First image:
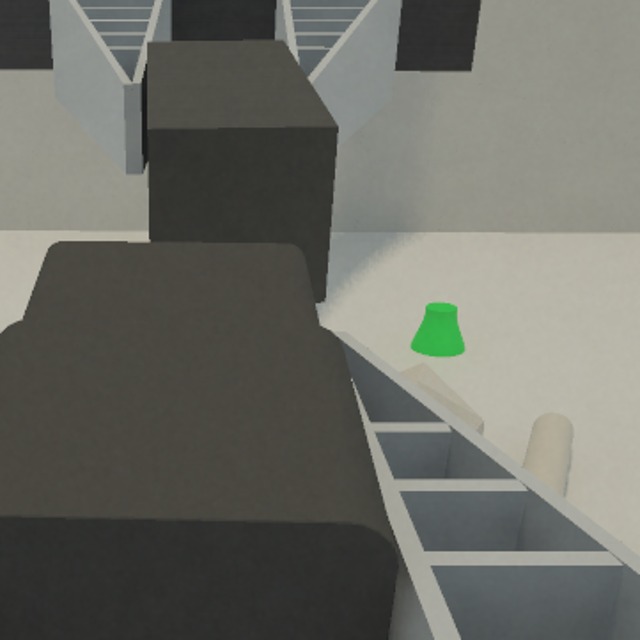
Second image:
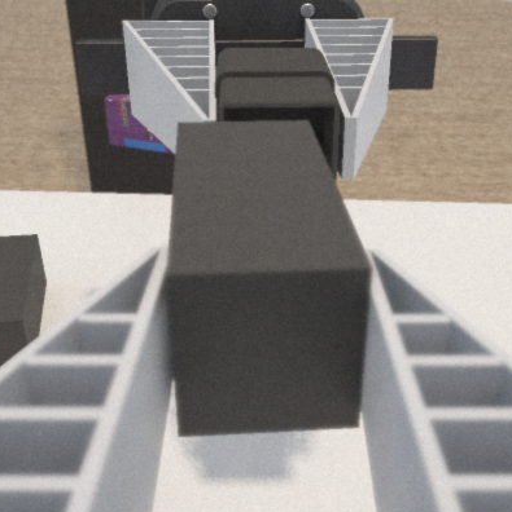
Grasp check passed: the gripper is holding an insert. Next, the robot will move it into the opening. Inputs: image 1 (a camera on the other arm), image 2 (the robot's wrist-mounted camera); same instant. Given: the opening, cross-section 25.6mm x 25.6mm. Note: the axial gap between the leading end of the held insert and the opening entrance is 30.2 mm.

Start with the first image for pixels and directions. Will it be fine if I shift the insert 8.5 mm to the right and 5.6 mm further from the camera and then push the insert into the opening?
No. That move goes the wrong way. Tilt the insert's back end 3° to the right, pivoting on its tip. Move the insert 8.5 mm to the left and 5.6 mm further from the camera. Then guide it straight in.
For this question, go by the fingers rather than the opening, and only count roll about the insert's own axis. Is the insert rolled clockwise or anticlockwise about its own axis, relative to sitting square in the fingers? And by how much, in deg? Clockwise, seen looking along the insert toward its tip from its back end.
0°
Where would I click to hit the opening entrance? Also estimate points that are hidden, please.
(174, 357)
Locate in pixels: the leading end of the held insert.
(240, 219)
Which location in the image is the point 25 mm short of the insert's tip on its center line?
(227, 166)
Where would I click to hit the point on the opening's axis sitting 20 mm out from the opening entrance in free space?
(178, 288)
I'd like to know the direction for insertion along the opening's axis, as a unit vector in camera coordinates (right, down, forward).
[-0.03, 0.50, -0.86]
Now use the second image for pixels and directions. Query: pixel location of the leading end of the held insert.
(244, 183)
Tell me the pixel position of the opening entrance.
(279, 160)
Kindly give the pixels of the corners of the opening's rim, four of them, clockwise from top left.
(223, 107), (334, 106), (330, 209), (227, 211)
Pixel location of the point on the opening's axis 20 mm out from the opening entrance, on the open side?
(283, 191)
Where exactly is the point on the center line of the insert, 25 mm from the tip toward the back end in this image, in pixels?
(252, 236)
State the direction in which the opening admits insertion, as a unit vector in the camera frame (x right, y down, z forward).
[-0.04, -0.51, 0.86]
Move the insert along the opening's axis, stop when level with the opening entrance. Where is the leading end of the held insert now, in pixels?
(243, 136)
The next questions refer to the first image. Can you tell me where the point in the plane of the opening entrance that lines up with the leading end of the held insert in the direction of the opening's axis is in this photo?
(248, 311)
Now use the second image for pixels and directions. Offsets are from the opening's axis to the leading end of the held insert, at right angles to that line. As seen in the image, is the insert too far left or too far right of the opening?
Too far left
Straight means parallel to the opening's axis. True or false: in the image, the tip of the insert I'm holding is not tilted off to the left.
False
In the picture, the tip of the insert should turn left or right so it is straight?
right
